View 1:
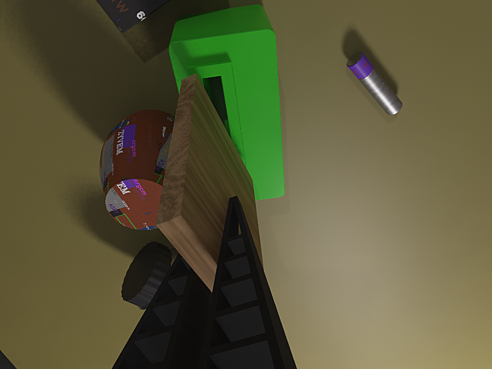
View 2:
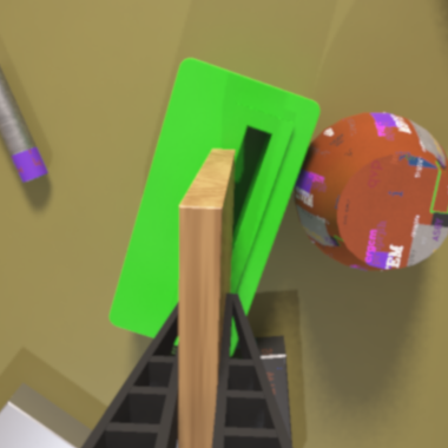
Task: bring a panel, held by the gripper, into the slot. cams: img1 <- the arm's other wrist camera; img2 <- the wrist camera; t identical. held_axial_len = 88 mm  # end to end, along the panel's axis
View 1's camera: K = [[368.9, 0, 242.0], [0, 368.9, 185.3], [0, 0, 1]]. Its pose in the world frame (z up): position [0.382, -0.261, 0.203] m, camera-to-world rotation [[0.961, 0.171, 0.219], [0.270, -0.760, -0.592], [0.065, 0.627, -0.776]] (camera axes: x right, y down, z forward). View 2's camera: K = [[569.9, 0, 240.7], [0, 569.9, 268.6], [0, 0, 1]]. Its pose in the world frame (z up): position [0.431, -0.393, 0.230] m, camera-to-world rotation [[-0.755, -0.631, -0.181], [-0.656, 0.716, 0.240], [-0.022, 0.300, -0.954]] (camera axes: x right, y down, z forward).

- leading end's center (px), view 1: x=220, y=134
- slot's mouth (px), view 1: x=222, y=138
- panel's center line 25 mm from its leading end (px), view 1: x=221, y=165
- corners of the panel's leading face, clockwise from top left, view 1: x=181, y=79, x=196, y=72, x=252, y=179, x=240, y=184
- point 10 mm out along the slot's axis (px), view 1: x=223, y=149
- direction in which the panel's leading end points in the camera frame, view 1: [-0.06, -0.63, 0.78]
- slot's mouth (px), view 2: x=228, y=225
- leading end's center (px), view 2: x=221, y=248
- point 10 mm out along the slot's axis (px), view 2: x=226, y=232
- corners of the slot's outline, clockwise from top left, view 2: x=247, y=126, x=272, y=134, x=211, y=314, x=188, y=307
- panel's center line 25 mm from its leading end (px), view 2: x=216, y=272
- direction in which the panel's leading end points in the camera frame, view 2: [0.01, -0.31, 0.95]
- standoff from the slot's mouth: 6.8 mm
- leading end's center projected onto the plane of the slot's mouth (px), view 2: x=222, y=243
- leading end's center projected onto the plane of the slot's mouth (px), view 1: x=220, y=127

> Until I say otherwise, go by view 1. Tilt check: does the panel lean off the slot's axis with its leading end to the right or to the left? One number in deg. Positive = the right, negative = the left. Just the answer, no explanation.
1

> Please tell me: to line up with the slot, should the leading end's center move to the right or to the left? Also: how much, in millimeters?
0.7 mm right

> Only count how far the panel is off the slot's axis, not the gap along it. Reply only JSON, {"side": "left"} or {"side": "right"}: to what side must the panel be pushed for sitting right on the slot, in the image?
{"side": "right"}

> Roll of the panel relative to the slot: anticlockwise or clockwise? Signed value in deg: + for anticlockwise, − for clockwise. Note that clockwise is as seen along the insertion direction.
16

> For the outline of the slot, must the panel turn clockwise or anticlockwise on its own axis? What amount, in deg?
16° clockwise

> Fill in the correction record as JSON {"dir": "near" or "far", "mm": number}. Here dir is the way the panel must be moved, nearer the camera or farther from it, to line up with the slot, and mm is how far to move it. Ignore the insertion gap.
{"dir": "far", "mm": 6.5}

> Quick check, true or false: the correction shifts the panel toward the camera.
False

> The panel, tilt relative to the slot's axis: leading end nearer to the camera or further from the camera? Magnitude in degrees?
0°
